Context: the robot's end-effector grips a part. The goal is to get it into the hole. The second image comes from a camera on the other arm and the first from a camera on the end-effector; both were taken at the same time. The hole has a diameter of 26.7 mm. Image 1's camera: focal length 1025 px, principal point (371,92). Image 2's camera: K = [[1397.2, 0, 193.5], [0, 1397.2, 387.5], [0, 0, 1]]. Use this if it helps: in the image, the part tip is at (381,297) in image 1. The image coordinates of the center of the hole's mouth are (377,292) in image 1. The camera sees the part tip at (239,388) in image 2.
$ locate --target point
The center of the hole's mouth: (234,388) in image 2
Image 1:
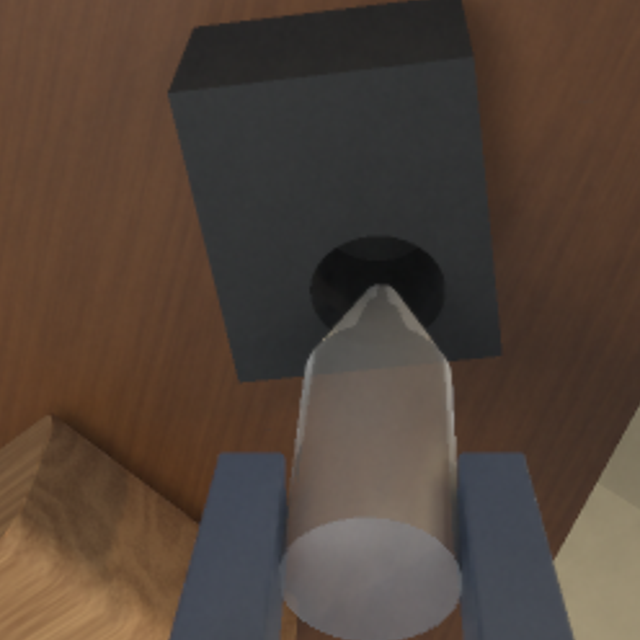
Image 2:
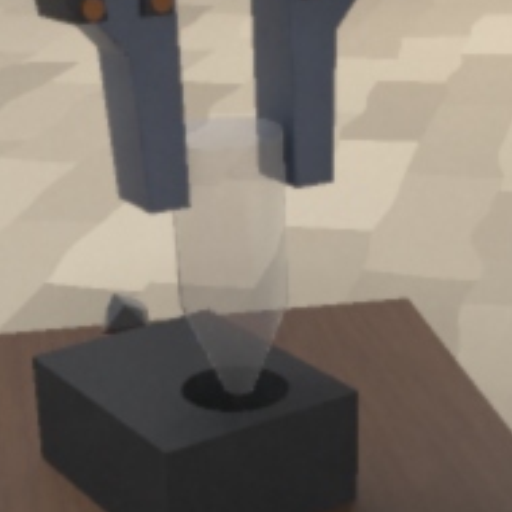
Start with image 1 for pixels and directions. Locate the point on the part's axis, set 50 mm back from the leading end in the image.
(373,503)

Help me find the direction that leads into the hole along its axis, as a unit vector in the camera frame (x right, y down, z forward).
[0.00, -0.45, 0.89]

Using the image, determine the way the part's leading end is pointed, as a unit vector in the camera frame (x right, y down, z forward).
[0.03, -0.45, 0.89]

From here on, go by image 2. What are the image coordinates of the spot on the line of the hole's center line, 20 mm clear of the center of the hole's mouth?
(232,312)

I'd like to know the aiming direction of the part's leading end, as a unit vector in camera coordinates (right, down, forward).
[0.07, 0.90, 0.44]

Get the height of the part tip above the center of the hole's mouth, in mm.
0 mm

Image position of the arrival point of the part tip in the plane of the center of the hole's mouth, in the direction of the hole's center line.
(239,389)

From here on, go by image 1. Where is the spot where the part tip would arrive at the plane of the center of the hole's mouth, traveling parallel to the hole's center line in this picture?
(381,297)

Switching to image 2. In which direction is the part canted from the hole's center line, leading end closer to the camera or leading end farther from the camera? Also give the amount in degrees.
farther, 1 degree

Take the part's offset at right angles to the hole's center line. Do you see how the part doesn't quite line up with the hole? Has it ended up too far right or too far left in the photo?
It's ended up too far right.

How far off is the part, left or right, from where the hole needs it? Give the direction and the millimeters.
1 mm right

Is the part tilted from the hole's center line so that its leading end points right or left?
right
